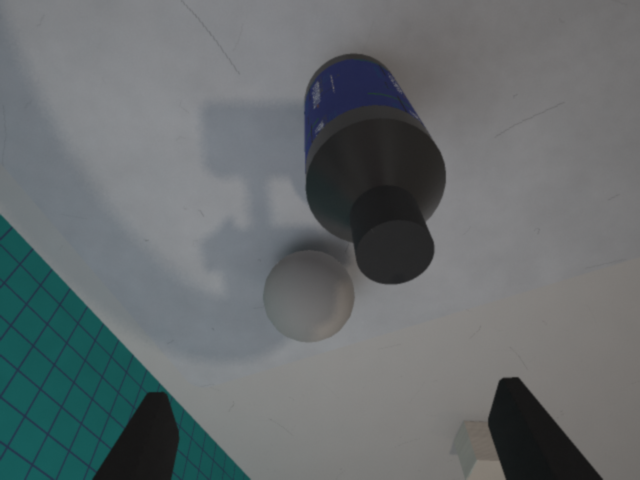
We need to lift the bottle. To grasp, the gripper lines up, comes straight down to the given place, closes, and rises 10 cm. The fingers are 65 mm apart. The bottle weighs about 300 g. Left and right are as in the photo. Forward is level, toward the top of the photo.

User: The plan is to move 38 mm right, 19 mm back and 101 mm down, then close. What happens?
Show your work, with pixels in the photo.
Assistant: Open fingertips: [332, 225] and [491, 219]
Their height above the table: 145 mm
Way in: clear.
The fingers overlap it by 28 mm from their tips.
Width at the pads: 32 mm
Once gripped, the pads press on it head-on.
Weight: about 300 g
Center of mass: [363, 144], 4 mm horizontally from the middle of where it's gripped
The pads can hold that.
Answer: It's held firmly, and lifts cleanly.
